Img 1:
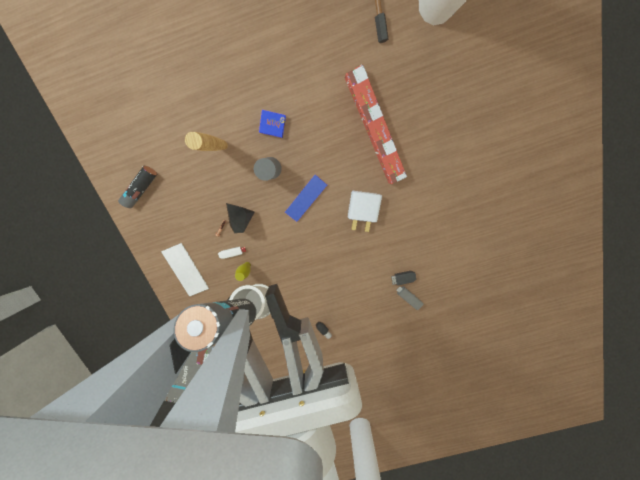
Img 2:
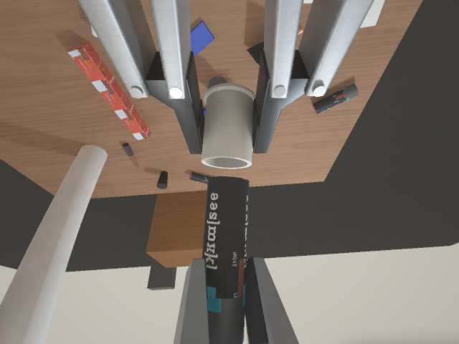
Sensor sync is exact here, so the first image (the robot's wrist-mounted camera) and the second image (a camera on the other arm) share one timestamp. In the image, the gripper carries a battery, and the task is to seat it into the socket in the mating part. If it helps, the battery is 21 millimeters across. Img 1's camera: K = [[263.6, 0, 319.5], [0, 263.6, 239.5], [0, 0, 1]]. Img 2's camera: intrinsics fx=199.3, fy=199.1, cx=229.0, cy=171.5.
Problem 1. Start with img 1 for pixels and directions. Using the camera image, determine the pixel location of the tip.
[242, 313]
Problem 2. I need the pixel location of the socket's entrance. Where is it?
[246, 303]
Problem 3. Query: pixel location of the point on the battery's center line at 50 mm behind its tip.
[213, 322]
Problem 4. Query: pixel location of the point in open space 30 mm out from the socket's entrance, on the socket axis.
[233, 306]
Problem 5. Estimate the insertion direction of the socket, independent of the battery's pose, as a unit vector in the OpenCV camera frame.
[0.01, 0.18, 0.98]
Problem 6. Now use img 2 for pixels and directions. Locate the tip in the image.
[228, 179]
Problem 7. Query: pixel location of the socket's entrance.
[226, 163]
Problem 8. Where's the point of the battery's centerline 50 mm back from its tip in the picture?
[222, 287]
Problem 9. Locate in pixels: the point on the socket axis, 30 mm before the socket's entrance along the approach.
[223, 219]
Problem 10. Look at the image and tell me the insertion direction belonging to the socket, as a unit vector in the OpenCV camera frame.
[0.05, -0.98, 0.19]
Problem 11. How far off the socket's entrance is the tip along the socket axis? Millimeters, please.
10 mm
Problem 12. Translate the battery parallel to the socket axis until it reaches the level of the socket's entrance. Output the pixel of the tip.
[229, 160]
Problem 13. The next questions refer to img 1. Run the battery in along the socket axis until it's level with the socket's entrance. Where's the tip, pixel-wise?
[246, 312]
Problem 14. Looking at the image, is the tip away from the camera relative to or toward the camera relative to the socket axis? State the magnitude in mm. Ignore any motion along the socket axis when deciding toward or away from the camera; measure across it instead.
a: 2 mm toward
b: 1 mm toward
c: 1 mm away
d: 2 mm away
d
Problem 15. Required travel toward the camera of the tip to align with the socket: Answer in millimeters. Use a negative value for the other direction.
2
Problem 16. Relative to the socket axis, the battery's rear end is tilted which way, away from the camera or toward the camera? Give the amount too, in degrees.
0.0°
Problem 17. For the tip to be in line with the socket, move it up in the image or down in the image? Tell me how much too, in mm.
up, 6 mm
